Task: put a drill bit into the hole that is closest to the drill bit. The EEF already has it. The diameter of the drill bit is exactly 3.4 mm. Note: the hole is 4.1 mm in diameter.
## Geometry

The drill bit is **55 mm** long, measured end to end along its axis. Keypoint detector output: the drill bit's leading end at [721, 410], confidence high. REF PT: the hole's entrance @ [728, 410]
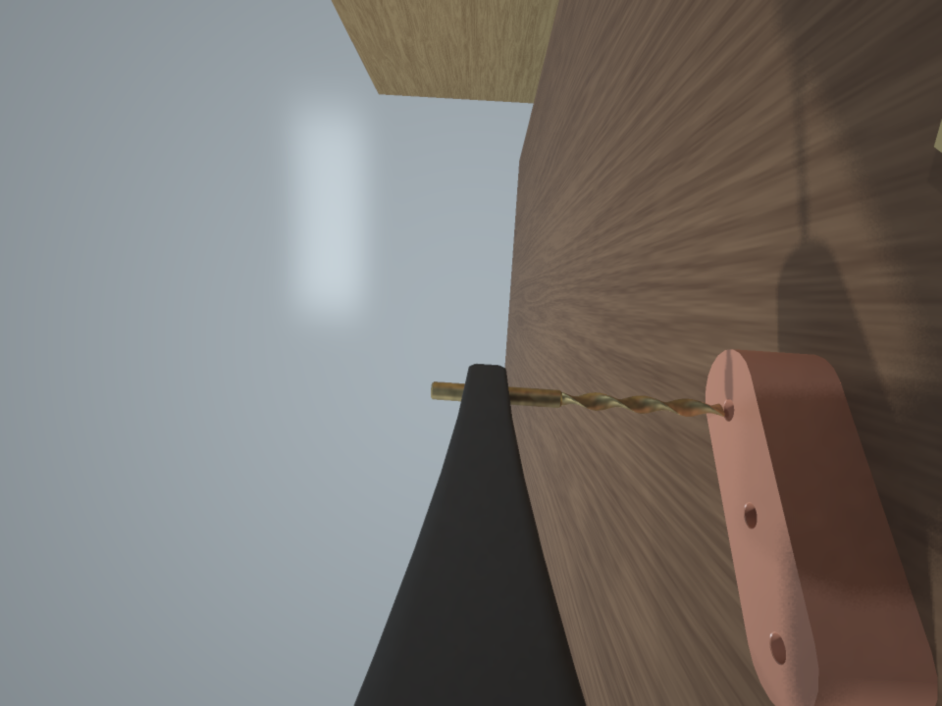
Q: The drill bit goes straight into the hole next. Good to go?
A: Yes. It's lined up and straight, so guide it straight in.
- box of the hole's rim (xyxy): [723, 399, 733, 420]
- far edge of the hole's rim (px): [723, 409]
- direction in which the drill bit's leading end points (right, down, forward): [1.00, 0.07, -0.02]
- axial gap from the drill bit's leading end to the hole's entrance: 0.0015 m
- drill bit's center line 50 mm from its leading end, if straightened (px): [456, 392]
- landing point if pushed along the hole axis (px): [729, 410]
